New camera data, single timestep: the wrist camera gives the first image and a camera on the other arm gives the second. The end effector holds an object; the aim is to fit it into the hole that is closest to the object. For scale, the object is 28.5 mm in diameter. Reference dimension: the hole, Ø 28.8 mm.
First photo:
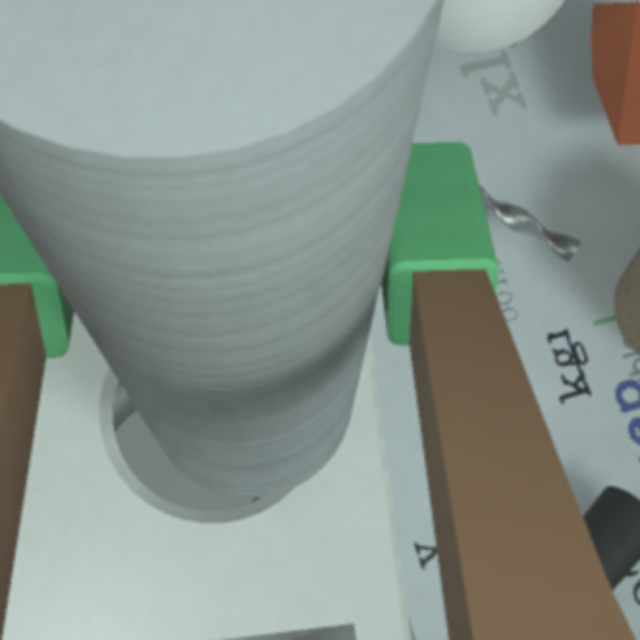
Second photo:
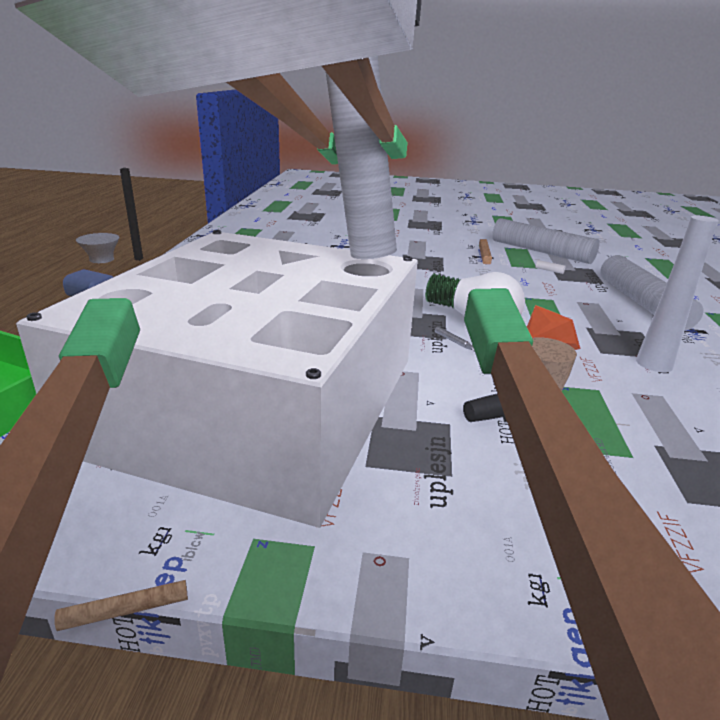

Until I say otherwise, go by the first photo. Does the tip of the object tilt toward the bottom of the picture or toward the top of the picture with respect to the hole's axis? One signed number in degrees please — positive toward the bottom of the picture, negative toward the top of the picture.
-2

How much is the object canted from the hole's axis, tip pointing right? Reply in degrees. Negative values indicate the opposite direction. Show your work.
Tip at [251, 395]
50 mm back along its center line: [233, 295]
If it were straight, that would be at [318, 286]
The difference has a component of 83.4 px left
At about 9.75 px/mm, that's 83.4 / 9.75 = 8.6 mm
Its top leans asin(8.6 / 50) = 10° that way, so its tip points right
So: 10

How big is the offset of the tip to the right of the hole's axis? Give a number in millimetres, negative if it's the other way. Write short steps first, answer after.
Tip at [251, 395], hole at [212, 411]
Gap along the axis ≈ 10.4 mm
Pushed straight in, it lands at [241, 411]
Its miss has a component of 28.4 px right
Scale that way ≈ 6.8 px/mm
Offset = 28.4 / 6.8 = 4.2 mm
So: 4.2
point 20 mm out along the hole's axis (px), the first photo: [229, 378]
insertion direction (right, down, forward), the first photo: [-0.22, 0.29, 0.93]
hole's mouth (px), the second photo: [366, 267]
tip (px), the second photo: [373, 252]
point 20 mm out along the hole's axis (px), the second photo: [368, 236]
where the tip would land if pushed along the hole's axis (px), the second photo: [372, 268]
